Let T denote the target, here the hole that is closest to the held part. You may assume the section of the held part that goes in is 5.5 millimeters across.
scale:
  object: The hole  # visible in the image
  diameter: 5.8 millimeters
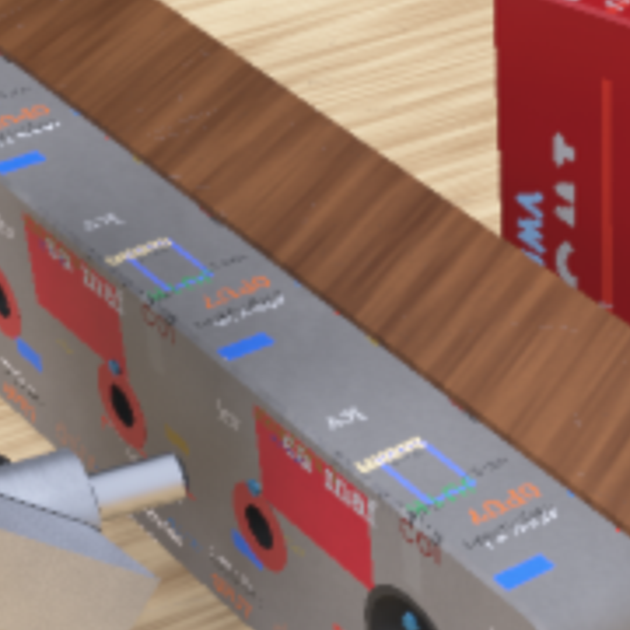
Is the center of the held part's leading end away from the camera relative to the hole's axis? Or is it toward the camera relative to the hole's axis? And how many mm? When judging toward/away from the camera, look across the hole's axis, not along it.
Toward, 6 mm
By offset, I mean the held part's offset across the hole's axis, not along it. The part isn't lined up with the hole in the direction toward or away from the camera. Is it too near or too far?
Too near
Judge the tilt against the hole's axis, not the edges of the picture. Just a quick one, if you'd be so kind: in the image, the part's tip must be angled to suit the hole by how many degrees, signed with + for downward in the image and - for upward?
-7°
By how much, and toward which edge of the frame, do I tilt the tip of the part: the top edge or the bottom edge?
7° toward the top edge
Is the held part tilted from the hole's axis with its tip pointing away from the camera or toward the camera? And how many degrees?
Toward, 7 degrees
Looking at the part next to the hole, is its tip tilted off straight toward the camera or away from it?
Its tip is tilted off toward the camera.
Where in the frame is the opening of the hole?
(259, 527)
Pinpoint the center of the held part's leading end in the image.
(183, 473)
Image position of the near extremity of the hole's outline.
(268, 523)
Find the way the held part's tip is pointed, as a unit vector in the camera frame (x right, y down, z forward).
[0.82, -0.27, 0.50]
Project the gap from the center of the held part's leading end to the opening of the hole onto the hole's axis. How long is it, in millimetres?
8 mm
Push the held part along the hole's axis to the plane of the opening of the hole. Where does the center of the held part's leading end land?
(245, 447)
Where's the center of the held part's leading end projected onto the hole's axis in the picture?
(199, 553)
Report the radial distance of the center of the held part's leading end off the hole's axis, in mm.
11 mm
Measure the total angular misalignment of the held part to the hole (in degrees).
10 degrees
